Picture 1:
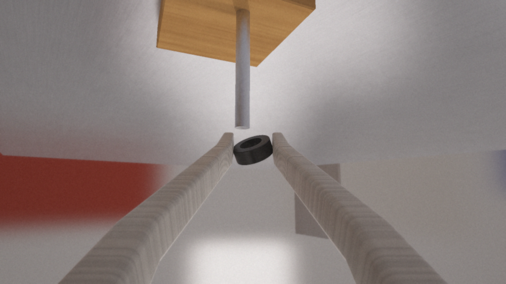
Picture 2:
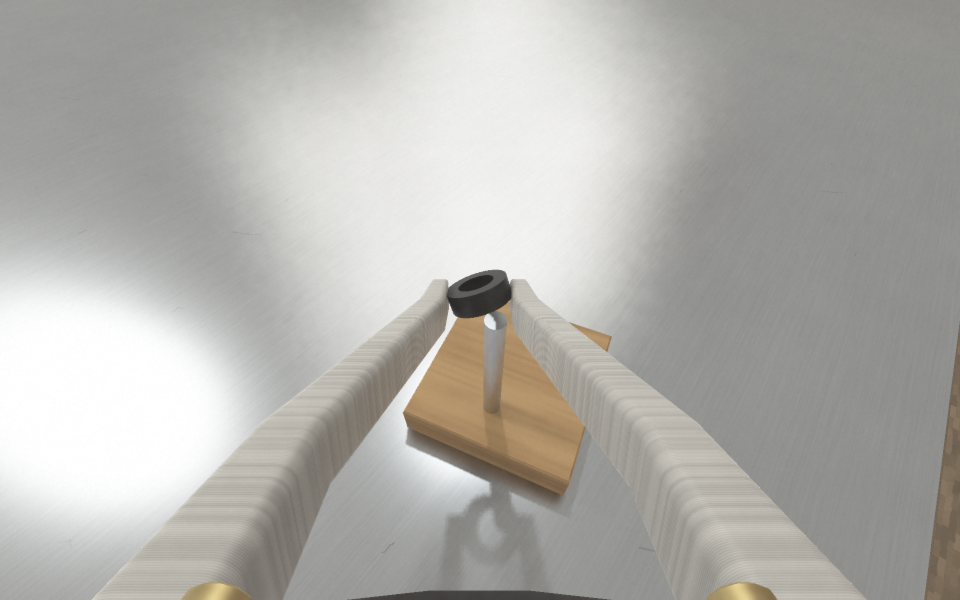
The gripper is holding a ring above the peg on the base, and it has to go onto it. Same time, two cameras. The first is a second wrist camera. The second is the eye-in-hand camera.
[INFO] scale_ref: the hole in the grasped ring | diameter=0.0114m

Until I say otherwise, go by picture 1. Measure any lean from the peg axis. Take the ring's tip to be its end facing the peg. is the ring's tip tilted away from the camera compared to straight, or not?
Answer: no
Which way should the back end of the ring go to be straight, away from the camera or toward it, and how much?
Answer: Toward the camera, 29 degrees.
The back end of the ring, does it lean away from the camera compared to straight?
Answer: Yes
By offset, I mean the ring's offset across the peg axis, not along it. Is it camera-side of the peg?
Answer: No.
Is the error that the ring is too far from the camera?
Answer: Yes
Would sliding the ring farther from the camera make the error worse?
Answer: Yes
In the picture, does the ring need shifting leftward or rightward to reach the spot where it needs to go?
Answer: It needs shifting leftward.
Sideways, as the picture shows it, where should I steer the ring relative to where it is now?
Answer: Further left
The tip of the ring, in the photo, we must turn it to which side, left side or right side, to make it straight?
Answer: right
